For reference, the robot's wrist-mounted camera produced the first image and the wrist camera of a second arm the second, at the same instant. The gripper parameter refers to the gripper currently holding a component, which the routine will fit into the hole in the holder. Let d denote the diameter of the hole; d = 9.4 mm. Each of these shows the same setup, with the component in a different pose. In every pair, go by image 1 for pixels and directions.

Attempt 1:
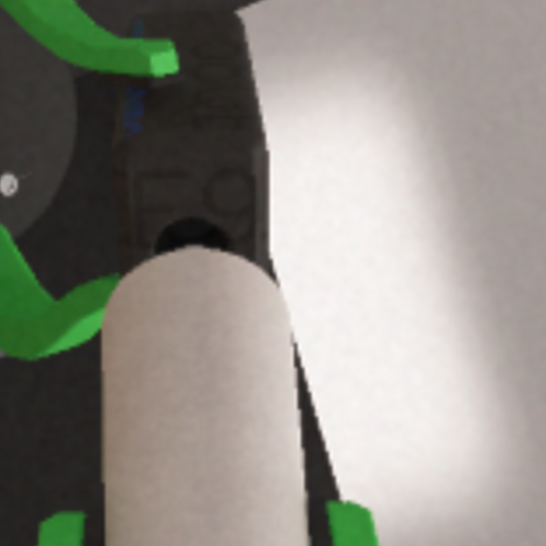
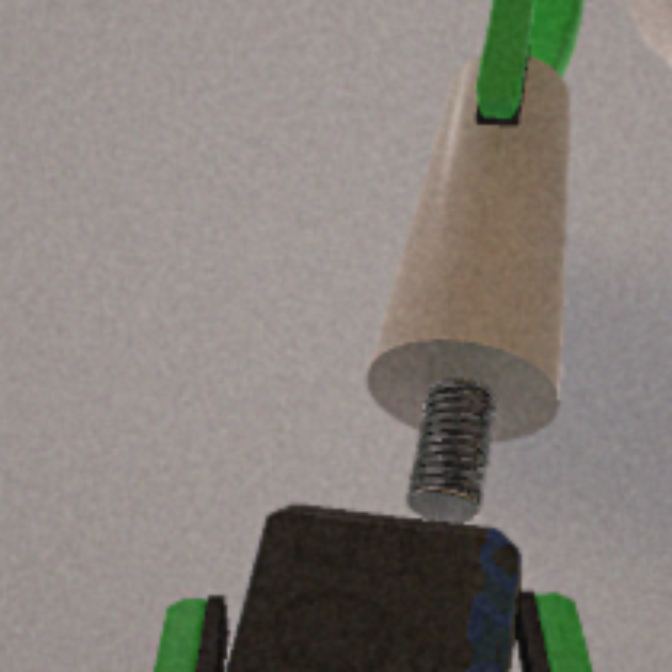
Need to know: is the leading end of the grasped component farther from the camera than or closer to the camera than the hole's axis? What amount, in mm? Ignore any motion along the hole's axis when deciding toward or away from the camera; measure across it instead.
Farther, 0.1 mm
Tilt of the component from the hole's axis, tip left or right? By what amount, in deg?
0°
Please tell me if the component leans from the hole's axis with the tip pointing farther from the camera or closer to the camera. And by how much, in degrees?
0°
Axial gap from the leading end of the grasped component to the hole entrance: 4.9 mm

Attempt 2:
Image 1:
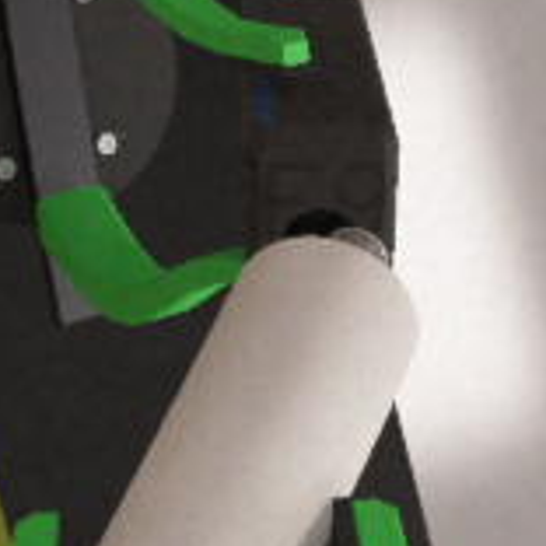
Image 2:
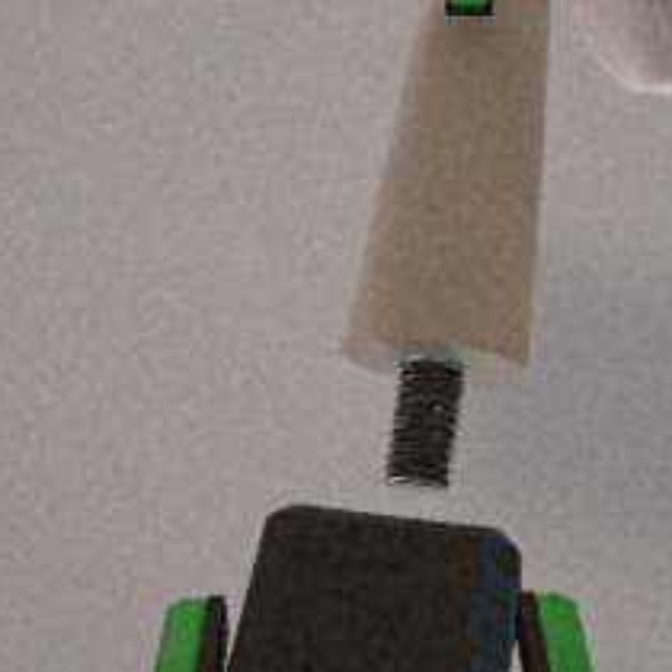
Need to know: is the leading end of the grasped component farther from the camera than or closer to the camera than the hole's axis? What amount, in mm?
Closer, 3.1 mm
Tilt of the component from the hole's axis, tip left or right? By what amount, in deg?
Right, 19°
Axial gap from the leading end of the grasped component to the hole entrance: 8.6 mm

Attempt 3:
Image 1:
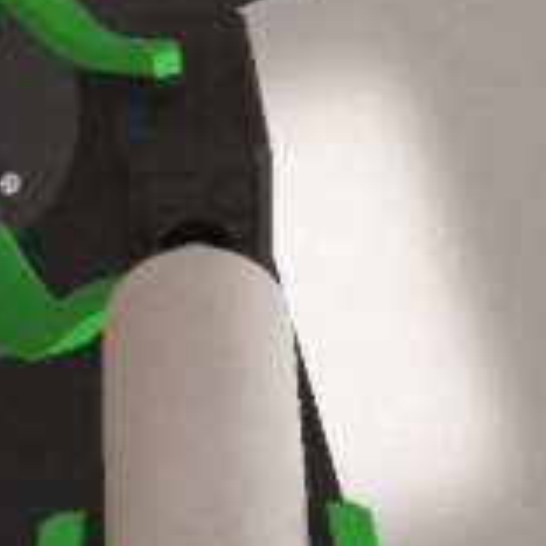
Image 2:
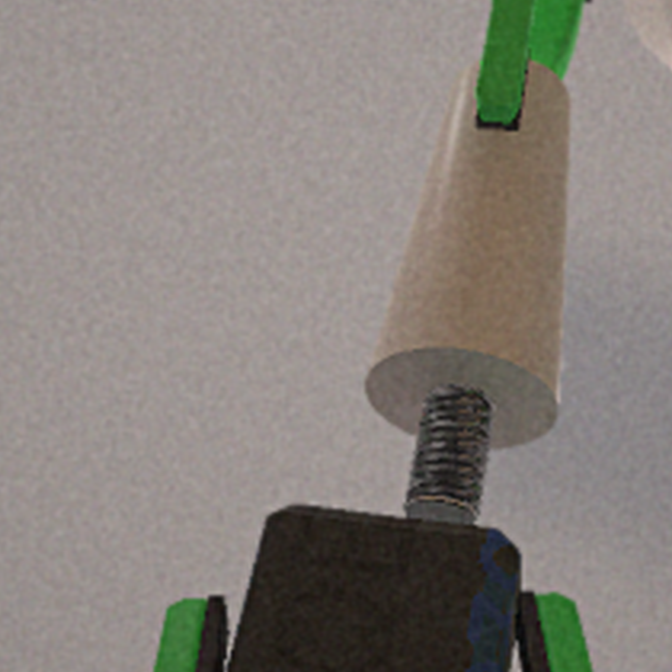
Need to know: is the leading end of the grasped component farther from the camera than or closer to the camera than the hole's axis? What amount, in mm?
0.0 mm
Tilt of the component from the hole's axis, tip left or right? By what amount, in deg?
0°
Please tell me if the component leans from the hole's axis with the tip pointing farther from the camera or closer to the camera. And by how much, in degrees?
0°
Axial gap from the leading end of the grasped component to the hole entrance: 3.8 mm

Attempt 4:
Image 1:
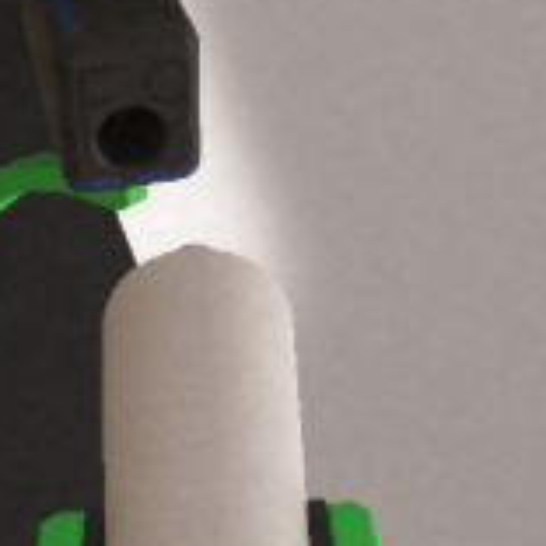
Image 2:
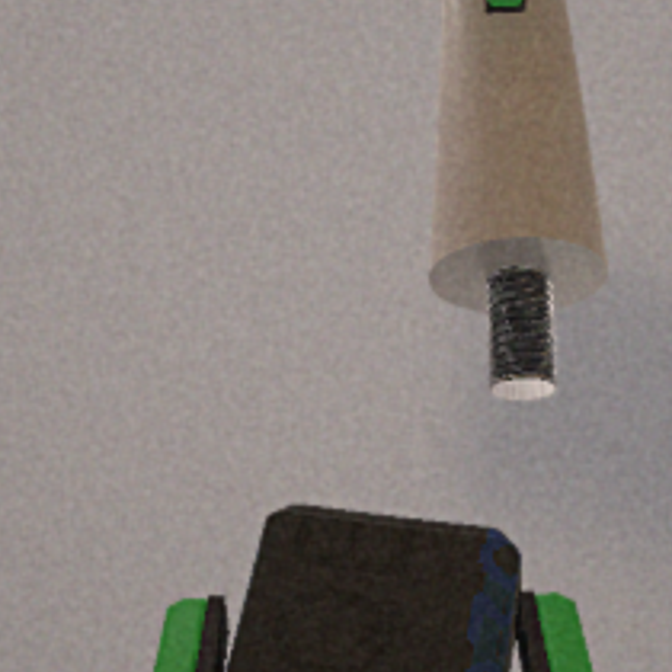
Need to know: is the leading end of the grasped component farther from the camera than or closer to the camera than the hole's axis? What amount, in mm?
Farther, 6.9 mm
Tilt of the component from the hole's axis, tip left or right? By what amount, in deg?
Right, 10°
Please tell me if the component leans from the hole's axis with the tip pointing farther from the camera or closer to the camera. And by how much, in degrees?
Farther, 12°
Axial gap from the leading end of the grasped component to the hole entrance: 22.0 mm
